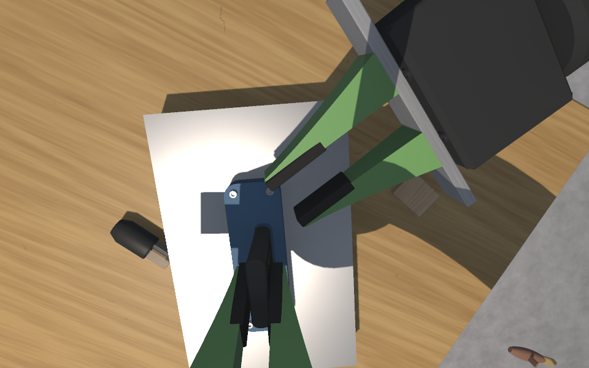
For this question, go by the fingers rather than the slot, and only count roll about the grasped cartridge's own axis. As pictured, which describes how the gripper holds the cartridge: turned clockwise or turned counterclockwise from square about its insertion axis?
It's held turned counterclockwise from square.
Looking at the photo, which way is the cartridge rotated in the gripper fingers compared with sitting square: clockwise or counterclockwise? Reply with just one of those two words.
counterclockwise
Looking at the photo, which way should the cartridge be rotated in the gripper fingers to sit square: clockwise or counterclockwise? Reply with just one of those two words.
clockwise
